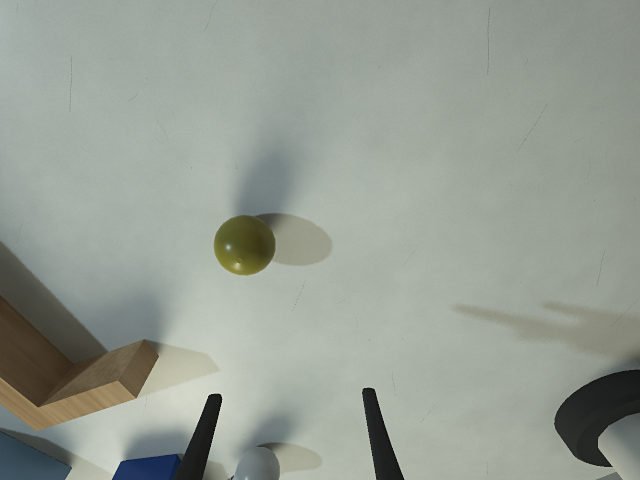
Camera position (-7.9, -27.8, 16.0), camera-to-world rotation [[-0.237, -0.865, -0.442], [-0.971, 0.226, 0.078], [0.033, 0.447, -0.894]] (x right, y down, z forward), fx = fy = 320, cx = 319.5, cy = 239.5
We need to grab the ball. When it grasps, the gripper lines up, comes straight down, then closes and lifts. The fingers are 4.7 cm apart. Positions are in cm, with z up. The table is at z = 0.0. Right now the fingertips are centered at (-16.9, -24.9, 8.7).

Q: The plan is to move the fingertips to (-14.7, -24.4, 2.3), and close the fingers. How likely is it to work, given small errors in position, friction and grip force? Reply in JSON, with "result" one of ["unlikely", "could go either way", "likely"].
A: {"result": "unlikely"}

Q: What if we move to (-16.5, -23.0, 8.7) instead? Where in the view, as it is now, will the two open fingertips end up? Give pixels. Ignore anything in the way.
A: (161, 401) and (302, 395)

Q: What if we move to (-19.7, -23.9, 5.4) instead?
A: (240, 376) and (341, 372)

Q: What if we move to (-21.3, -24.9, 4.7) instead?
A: (273, 382) and (365, 378)
